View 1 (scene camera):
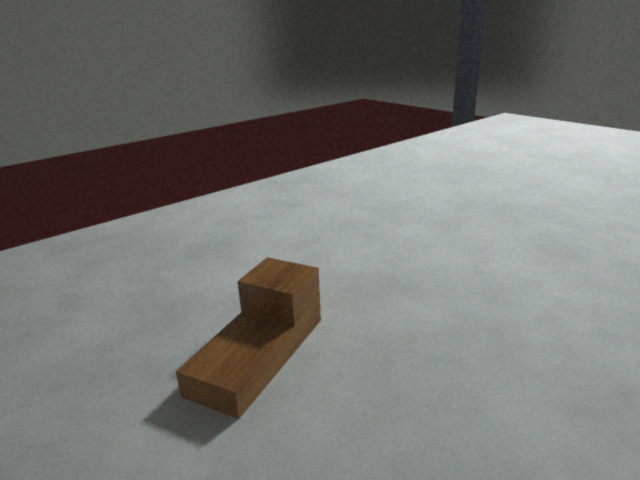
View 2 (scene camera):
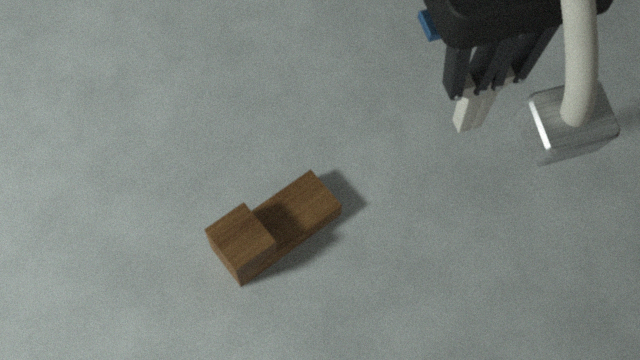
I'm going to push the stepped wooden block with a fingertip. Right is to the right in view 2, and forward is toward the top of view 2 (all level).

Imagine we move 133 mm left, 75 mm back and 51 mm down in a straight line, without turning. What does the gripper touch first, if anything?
Nothing
